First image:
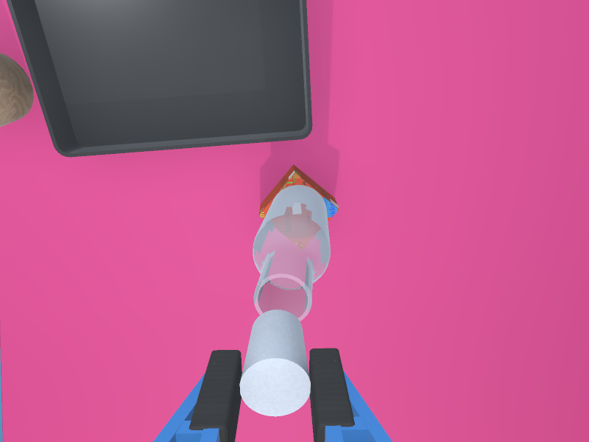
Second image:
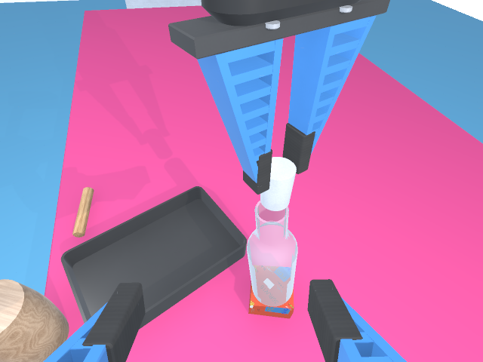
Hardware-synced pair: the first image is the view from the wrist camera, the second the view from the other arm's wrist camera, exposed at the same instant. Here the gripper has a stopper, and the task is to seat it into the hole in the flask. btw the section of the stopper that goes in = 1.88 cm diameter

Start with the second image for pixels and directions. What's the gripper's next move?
Swing the stopper's back end 4 deg to the left and 3 deg nearer to the camera, pivoting on its leading end. Shift the stopper 2 mm to the left and 4 mm further from the camera. Then push it straight in.

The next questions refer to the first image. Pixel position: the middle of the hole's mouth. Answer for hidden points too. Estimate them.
(282,300)

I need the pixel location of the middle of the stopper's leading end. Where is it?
(277,332)

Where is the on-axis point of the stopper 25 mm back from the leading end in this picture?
(275,384)

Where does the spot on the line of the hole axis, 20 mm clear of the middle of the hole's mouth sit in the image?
(277,331)

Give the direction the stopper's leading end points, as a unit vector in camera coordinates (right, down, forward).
[-0.03, -0.30, 0.95]

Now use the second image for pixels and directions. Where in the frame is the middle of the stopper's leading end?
(274,200)

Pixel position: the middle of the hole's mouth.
(271,209)

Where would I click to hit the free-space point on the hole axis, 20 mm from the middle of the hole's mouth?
(271,190)

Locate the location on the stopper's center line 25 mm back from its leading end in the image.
(278,169)

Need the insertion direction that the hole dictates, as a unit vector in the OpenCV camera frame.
[0.08, 0.68, 0.73]

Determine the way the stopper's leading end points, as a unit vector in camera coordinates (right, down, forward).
[0.01, 0.72, 0.70]

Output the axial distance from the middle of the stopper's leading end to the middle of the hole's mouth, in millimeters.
15 mm

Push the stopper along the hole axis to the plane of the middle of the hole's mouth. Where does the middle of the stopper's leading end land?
(274,214)

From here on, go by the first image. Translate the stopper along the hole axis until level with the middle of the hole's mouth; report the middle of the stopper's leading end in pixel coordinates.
(281,309)

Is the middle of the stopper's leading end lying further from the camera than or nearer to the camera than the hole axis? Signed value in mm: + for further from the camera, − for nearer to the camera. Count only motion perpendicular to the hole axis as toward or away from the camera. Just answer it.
4

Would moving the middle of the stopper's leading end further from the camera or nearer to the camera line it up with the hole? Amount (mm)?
Nearer, 4 mm
